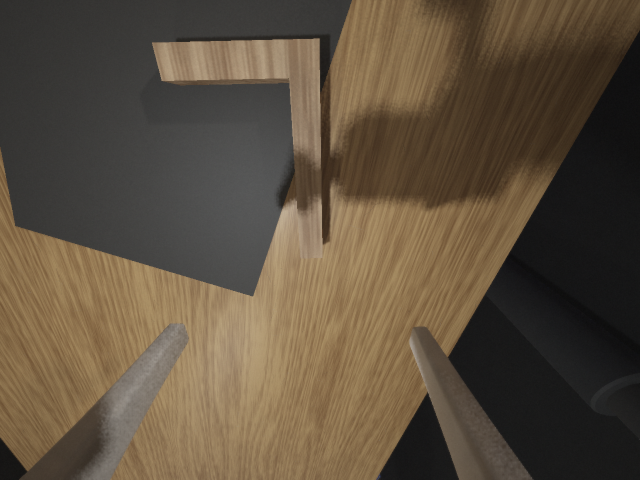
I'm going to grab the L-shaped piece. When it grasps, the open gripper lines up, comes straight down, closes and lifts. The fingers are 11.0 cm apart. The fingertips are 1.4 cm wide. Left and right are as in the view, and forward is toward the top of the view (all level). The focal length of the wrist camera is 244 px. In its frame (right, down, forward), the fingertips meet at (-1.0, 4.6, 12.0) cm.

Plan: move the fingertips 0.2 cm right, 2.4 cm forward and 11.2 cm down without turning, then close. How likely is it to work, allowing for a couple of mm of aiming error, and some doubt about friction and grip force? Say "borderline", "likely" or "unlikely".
likely

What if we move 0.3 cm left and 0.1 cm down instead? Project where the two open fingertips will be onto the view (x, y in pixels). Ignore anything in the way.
(182, 330) and (404, 333)

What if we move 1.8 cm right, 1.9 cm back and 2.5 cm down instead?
(244, 321) and (422, 323)

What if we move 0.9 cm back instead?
(191, 344) and (407, 347)

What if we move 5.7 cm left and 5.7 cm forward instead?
(5, 224) and (288, 227)

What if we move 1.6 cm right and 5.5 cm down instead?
(249, 269) and (408, 272)

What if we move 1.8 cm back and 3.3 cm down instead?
(219, 312) and (390, 315)

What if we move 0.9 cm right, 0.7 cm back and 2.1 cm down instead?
(223, 311) and (412, 314)

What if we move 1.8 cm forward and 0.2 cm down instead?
(179, 299) and (415, 302)
